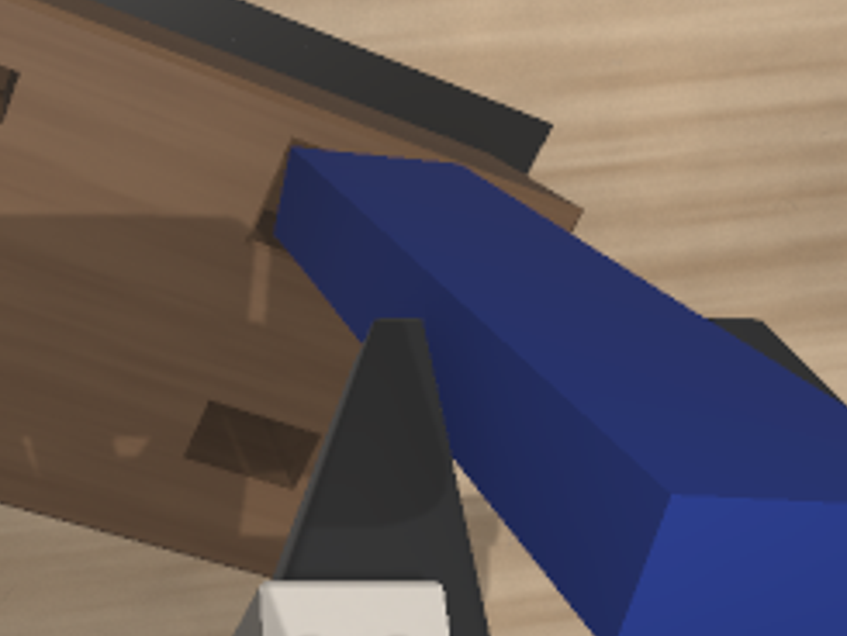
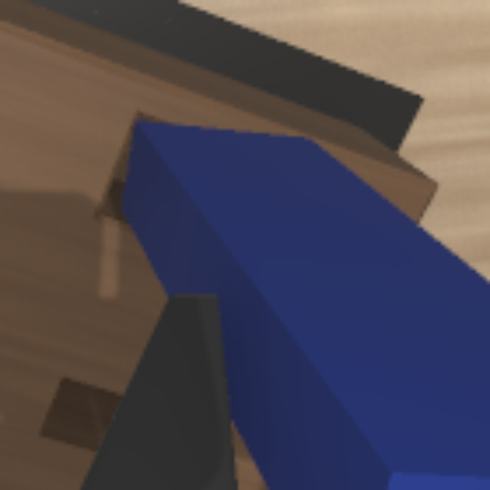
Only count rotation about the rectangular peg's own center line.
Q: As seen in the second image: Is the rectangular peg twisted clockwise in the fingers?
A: Yes
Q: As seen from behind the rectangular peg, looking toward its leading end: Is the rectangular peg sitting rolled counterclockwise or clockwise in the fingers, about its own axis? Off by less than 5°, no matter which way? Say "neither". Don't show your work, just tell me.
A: Clockwise
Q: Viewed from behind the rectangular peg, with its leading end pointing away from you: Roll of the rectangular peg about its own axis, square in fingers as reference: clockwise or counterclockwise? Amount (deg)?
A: Clockwise, 8°
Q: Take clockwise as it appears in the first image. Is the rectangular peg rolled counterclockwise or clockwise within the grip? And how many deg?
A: Clockwise, 8°
